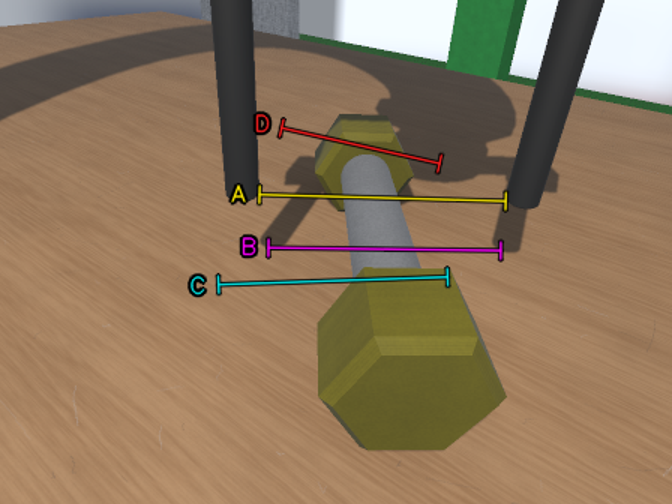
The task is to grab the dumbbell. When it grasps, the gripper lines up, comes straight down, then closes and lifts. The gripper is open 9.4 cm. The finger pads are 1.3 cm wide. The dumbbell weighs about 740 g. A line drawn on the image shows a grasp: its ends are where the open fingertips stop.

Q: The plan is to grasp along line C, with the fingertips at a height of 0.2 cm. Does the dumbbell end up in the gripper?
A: Yes.
